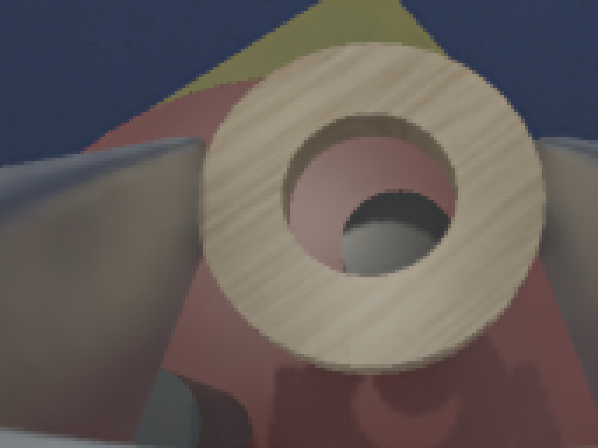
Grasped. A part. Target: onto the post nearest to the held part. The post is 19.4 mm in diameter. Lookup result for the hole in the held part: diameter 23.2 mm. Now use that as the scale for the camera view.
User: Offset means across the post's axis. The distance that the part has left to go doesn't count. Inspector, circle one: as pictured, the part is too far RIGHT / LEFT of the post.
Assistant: Left
